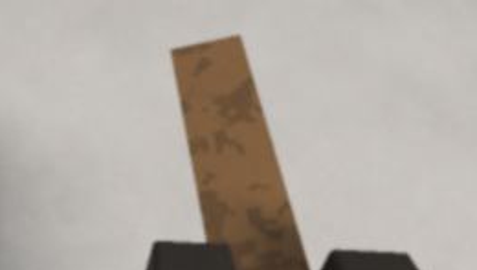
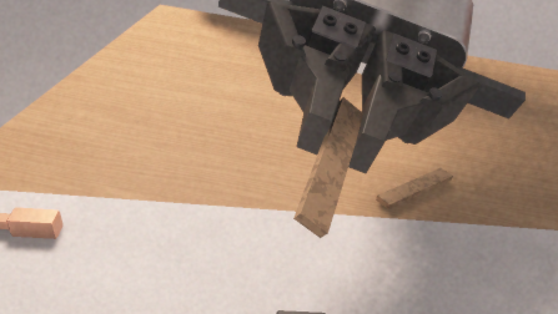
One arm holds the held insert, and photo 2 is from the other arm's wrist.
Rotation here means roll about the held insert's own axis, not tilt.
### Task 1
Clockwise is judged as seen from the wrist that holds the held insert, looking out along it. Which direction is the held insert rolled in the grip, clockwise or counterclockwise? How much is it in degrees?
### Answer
counterclockwise, 21°

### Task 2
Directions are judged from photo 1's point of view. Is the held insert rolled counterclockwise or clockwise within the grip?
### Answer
counterclockwise

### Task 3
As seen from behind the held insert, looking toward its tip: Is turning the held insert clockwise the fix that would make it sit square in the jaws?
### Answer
yes
